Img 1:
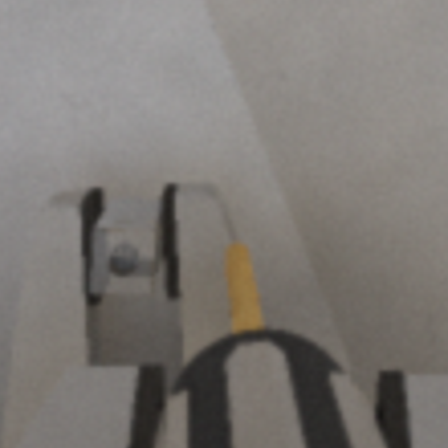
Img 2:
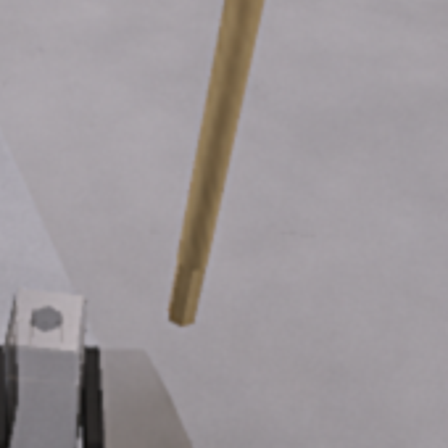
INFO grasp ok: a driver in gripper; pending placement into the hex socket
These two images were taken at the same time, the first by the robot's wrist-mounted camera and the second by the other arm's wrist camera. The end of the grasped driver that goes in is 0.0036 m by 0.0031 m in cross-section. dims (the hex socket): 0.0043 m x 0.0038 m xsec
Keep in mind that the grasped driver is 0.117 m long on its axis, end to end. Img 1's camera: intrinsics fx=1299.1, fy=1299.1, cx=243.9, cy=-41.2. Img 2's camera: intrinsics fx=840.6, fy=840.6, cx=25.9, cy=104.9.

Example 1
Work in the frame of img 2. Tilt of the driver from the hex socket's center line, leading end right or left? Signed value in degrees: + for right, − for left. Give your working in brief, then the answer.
Leading end at (180, 317)
30 mm back along its center line: (220, 119)
If it were straight, that would be at (208, 117)
The difference has a component of 12.1 px right
At about 9.95 px/mm, that's 12.1 / 9.95 = 1.2 mm
Its tail end leans asin(1.2 / 30) = 2° that way, so its leading end points left
So: -2
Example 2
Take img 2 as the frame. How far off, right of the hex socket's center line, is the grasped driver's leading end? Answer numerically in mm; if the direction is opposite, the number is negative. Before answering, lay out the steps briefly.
Leading end at (180, 317), hex socket at (46, 318)
Gap along the axis ≈ 0.2 mm
Pushed straight in, it lands at (180, 318)
Its miss has a component of 133.7 px right
Scale that way ≈ 8.2 px/mm
Offset = 133.7 / 8.2 = 16.3 mm
So: +16.3
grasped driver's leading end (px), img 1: (237, 253)
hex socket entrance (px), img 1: (122, 263)
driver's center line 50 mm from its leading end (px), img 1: (254, 370)
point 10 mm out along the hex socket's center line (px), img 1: (115, 281)
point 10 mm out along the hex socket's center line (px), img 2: (46, 260)
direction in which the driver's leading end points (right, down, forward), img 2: [-0.03, 0.82, 0.57]
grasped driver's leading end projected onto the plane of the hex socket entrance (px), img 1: (237, 253)
